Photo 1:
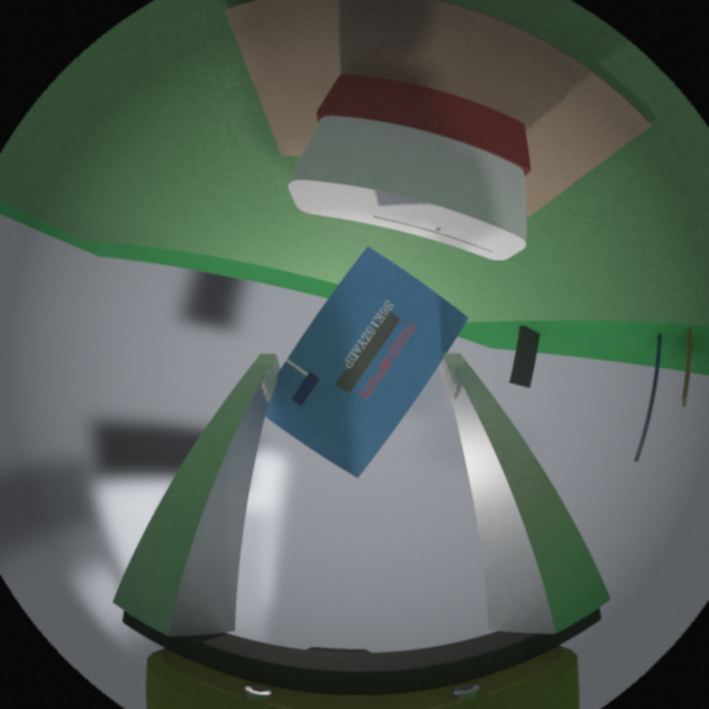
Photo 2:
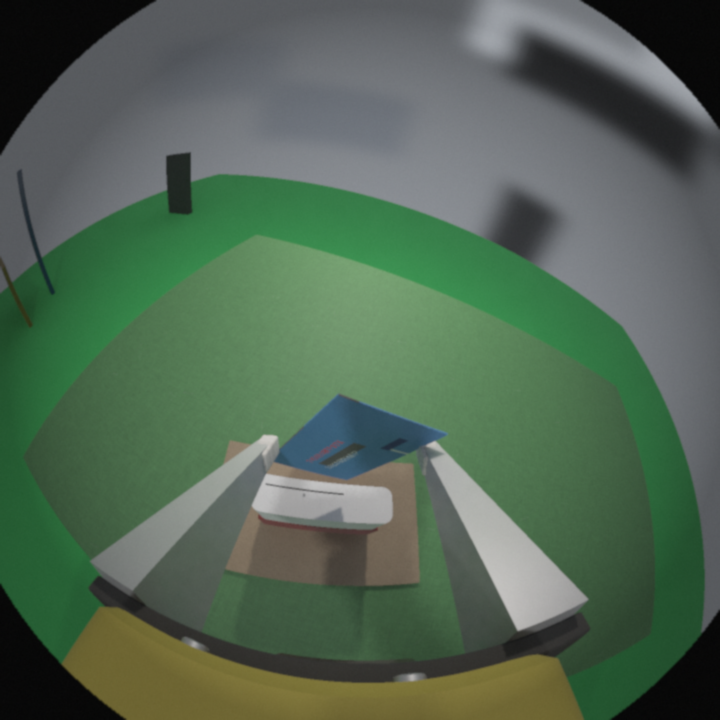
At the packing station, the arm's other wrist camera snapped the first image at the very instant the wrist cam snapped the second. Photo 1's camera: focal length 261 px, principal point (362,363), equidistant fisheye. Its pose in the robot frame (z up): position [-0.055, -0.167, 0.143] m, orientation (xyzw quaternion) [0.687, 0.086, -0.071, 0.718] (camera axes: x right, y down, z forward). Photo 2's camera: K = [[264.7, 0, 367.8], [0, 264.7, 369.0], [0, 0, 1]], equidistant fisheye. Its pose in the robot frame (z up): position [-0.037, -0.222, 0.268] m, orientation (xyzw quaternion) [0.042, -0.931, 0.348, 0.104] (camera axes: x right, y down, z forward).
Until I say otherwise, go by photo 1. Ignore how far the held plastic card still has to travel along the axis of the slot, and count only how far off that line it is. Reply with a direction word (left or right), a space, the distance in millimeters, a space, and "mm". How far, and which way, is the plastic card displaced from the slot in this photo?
left 3 mm
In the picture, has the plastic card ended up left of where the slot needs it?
Yes
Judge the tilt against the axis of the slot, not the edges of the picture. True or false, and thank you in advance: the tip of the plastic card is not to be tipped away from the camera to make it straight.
True
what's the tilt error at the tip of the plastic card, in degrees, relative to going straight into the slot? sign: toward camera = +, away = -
-5°
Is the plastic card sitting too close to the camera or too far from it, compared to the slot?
Too far
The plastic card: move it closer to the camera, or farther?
Closer
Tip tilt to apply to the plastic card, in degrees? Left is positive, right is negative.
+21°
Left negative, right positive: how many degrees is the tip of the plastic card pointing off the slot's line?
21°
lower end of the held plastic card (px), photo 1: (419,280)
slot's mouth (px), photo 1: (435,232)
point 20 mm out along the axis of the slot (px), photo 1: (428,274)
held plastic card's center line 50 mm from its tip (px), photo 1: (352,377)
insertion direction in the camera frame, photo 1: [0.22, -0.97, -0.04]
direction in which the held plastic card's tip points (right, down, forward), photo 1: [0.57, -0.82, -0.01]
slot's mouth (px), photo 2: (304,490)
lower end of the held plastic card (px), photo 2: (309,471)
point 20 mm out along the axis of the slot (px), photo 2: (305,482)
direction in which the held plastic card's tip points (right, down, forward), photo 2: [-0.57, 0.52, 0.64]
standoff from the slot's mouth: 21 mm
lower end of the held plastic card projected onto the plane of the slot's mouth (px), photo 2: (308,480)
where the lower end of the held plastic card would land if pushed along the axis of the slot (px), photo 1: (427,238)
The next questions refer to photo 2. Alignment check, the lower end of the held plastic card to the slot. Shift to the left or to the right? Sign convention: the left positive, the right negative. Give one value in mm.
2
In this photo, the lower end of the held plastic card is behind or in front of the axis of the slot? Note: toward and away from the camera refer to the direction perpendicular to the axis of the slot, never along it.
behind
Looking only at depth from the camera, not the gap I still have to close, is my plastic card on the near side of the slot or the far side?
It's on the far side.
